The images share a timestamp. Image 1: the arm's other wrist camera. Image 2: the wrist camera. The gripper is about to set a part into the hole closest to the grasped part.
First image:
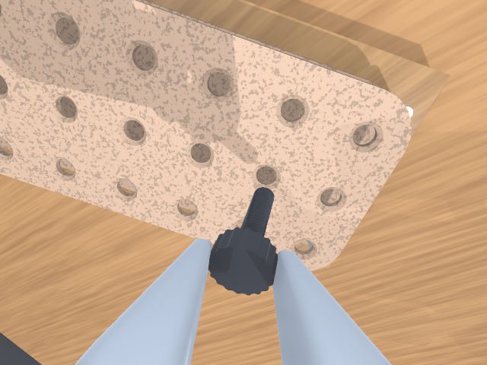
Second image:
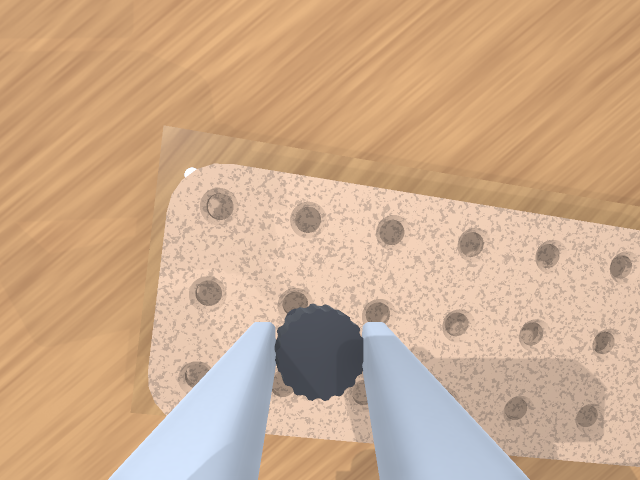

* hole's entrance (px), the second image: (295,305)
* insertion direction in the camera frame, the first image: [0.12, -0.46, 0.88]
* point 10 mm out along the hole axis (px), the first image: (264,188)
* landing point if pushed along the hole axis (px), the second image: (295,306)
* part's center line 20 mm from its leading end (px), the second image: (308,335)
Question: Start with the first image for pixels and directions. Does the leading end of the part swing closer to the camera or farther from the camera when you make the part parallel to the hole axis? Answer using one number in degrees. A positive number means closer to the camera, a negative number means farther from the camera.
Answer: -6
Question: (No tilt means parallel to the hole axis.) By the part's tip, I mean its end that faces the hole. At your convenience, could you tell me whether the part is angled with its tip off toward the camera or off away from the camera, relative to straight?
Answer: Toward
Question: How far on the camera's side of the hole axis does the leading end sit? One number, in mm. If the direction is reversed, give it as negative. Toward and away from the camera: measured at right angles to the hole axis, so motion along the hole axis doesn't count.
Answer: 0.3
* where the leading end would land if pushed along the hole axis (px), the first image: (266,176)
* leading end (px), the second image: (297,320)
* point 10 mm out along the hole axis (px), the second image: (296,313)
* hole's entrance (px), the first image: (266,177)
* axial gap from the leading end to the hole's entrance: 16.2 mm
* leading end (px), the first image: (264,195)
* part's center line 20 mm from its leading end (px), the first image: (253,230)
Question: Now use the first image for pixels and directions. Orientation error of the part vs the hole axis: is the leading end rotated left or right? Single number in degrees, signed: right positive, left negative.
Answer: 6
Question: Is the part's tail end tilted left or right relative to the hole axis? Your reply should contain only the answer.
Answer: left
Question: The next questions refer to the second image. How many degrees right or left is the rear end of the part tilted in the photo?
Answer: 7° right.
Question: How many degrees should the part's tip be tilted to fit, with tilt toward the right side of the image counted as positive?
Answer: 7°
